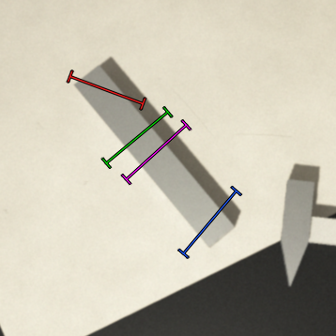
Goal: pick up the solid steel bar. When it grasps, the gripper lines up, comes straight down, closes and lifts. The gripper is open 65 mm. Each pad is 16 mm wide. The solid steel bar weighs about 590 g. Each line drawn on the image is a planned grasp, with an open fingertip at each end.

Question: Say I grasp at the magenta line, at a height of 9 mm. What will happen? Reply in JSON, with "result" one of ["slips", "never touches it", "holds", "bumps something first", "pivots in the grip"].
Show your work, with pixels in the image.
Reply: Open fingertips: (126, 179) and (186, 125)
Way in: clear.
The fingers overlap it by 8 mm from their tips.
Width at the pads: 25 mm
Once gripped, the pads press on it head-on.
Weight: about 590 g
Center of mass: (155, 157), 2 mm horizontally from the middle of where it's gripped
The pads can hold that.
Answer: {"result": "holds"}
